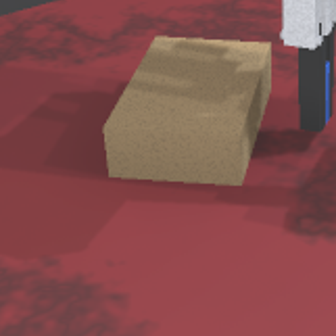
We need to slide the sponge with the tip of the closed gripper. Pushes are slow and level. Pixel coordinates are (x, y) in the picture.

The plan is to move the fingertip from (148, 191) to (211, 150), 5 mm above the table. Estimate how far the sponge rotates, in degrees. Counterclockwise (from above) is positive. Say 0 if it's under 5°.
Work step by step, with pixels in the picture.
In the picture, it goes mostly right.
The center of mass is at (195, 105). Projected to the push's height, it's at (196, 120).
The push's line passes below the center of mass.
Pushing right, below the center of mass, turns it counterclockwise.
Answer: 14
